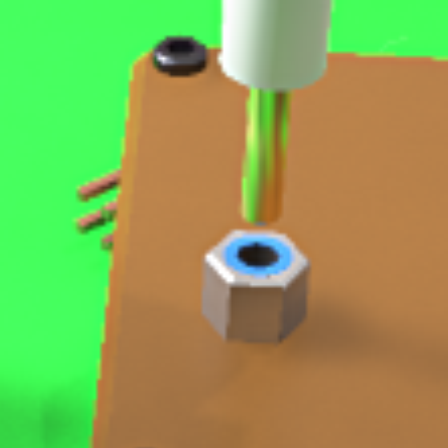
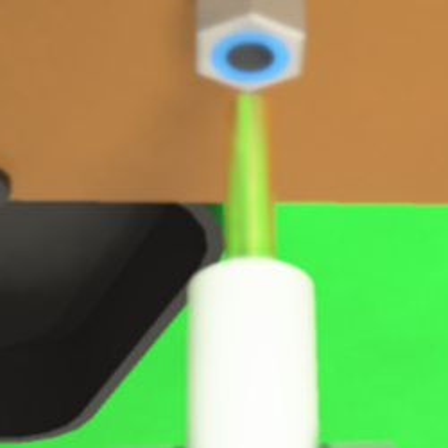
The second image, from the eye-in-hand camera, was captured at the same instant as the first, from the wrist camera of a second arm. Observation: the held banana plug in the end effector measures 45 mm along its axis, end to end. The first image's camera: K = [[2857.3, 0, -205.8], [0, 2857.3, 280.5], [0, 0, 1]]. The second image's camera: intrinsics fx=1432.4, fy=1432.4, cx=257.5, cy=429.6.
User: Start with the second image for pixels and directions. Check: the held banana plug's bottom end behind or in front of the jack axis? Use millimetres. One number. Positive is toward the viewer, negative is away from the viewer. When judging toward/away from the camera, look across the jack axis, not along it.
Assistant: 0

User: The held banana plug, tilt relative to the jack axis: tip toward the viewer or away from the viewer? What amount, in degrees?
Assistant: 0°
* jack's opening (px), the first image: (258, 255)
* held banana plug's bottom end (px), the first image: (260, 217)
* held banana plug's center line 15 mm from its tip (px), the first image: (271, 89)
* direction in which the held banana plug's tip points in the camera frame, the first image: [0.03, 0.80, 0.59]
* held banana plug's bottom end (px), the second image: (249, 103)
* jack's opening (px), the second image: (250, 57)
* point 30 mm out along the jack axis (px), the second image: (253, 374)
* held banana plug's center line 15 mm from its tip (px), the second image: (250, 258)
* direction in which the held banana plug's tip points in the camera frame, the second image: [-0.01, -0.92, 0.40]
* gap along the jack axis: 5 mm
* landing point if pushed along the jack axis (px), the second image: (248, 57)
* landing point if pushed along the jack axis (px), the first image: (257, 256)
